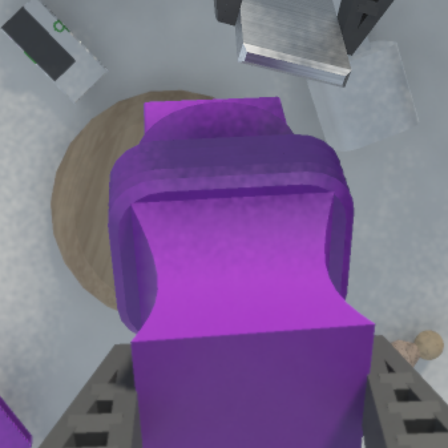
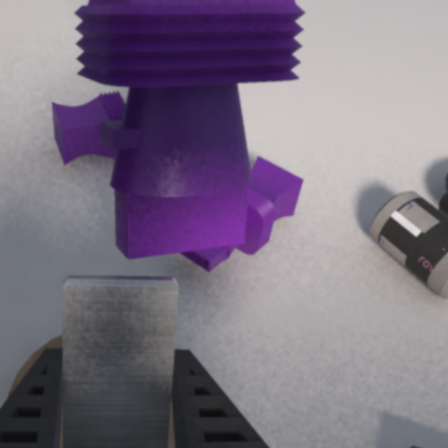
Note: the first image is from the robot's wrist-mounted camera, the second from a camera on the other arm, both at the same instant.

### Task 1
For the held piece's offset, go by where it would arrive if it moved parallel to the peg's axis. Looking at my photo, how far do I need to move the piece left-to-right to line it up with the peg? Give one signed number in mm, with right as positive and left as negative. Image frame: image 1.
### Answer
+18 mm
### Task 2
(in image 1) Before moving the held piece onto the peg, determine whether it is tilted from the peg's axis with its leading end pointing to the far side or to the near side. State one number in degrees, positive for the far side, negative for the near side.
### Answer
1
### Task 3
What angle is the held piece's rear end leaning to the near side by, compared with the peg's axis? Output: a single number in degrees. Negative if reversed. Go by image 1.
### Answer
1
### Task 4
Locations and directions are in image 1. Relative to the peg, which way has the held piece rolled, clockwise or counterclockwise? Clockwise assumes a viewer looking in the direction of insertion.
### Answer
counterclockwise
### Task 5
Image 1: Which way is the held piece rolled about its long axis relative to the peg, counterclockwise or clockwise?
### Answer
counterclockwise
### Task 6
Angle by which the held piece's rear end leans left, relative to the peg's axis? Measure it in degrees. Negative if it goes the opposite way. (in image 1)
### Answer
-3
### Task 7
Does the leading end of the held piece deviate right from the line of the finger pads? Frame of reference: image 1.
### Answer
no
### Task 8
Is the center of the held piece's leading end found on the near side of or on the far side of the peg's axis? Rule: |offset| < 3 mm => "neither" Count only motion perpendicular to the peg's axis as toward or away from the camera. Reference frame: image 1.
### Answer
far side
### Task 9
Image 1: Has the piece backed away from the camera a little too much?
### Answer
Yes
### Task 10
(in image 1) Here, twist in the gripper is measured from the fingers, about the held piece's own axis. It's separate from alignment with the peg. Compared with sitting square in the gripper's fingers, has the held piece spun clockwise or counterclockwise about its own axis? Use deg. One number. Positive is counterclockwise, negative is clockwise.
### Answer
0
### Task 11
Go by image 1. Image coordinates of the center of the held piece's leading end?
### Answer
(212, 118)
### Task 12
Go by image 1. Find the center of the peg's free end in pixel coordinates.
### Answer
(295, 68)
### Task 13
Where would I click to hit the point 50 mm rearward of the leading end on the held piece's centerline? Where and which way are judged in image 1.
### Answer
(233, 262)
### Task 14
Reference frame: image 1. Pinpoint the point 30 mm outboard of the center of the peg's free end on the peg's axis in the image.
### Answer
(308, 145)
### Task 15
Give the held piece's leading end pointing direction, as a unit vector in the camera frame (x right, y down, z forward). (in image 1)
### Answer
[-0.13, -0.60, 0.79]
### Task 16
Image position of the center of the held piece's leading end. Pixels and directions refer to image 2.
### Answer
(180, 245)
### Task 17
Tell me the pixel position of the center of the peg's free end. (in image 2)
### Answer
(120, 277)
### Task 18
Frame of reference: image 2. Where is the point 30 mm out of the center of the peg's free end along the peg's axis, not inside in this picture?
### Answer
(125, 132)
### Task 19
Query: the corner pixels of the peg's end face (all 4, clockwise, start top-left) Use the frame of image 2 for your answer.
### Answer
(68, 274), (171, 276), (173, 280), (68, 278)
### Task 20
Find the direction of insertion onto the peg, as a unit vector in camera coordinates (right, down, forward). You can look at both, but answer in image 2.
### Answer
[-0.04, 0.94, 0.35]
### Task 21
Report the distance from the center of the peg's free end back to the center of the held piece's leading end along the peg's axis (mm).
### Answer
3 mm
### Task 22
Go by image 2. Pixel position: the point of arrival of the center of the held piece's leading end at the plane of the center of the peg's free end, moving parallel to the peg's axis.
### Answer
(179, 255)
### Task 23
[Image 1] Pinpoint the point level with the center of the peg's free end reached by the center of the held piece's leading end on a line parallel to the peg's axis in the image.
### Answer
(212, 111)
